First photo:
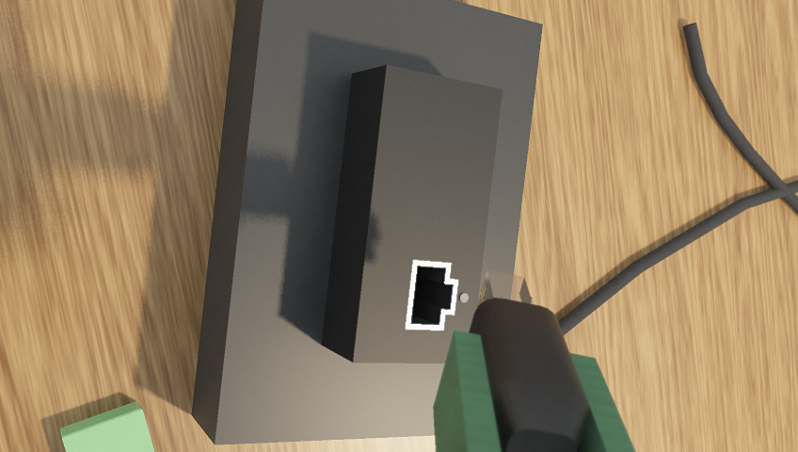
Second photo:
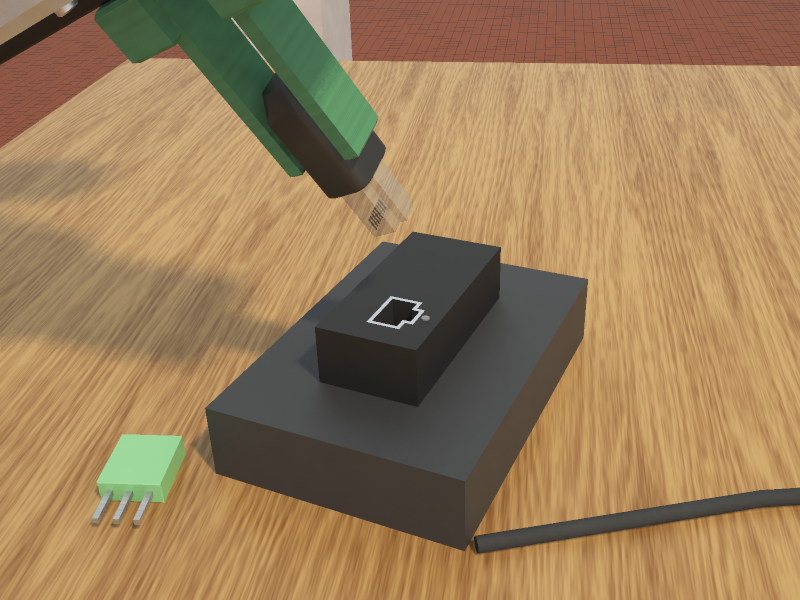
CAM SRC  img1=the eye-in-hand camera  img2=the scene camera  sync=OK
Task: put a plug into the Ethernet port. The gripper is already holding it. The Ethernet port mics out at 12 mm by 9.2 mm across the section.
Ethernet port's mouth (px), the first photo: (428, 295)
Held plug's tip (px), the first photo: (496, 302)
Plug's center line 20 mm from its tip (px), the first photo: (511, 362)
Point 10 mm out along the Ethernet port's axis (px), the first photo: (454, 303)
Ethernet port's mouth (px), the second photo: (394, 312)
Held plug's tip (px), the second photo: (393, 218)
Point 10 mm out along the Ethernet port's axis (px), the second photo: (393, 277)
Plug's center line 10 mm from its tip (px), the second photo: (369, 188)
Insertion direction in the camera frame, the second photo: [0.03, 0.87, 0.50]
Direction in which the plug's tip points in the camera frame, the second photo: [0.54, 0.65, 0.53]
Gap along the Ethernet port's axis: 2.5 cm
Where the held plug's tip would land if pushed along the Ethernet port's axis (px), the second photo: (396, 306)
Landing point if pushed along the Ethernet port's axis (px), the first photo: (426, 282)

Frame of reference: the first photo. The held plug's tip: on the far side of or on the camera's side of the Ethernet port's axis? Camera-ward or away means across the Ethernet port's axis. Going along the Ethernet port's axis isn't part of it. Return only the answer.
Camera's side

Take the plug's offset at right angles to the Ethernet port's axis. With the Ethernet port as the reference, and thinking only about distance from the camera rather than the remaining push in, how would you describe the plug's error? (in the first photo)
Closer to the camera than the target

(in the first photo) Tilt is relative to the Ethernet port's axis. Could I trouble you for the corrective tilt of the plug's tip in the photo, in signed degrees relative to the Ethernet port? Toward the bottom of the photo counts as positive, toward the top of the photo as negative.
+25°

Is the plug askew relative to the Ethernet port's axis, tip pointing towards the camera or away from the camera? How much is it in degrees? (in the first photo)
22° away

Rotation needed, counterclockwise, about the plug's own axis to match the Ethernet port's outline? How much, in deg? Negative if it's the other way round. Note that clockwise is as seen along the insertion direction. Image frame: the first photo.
1
